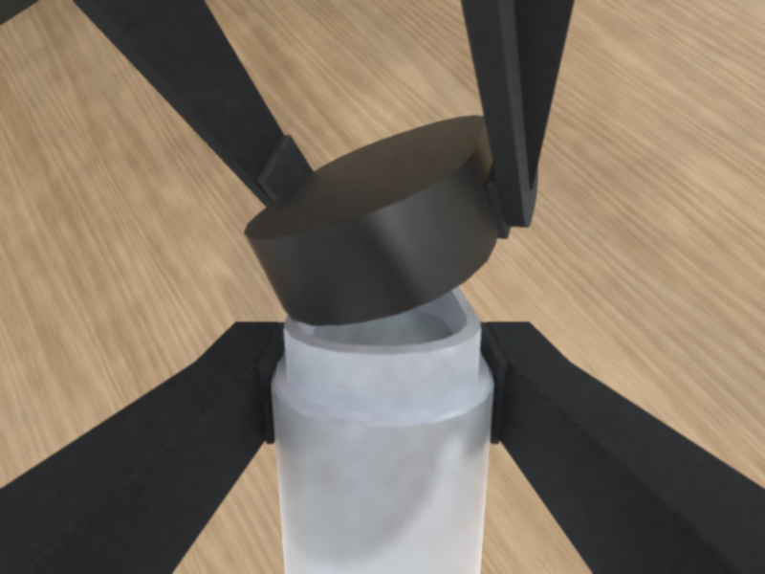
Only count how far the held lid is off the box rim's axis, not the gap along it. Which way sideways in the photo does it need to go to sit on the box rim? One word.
left

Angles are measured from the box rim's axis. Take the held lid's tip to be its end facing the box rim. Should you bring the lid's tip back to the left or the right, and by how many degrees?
The left, 19.2°

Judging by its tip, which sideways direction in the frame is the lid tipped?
Right

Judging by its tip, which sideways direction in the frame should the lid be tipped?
Left

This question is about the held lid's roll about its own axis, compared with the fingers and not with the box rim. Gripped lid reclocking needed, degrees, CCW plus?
-9.9°

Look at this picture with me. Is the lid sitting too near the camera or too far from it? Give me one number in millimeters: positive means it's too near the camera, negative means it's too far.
-2.5 mm

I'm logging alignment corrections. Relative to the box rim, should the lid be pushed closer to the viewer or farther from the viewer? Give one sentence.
It should be pushed closer to the viewer.

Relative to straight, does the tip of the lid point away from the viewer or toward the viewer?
away

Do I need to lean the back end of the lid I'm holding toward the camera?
No.

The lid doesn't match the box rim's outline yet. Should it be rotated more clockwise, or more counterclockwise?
It should be rotated more counterclockwise.

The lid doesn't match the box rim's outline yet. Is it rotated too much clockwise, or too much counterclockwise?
It's rotated too much clockwise.
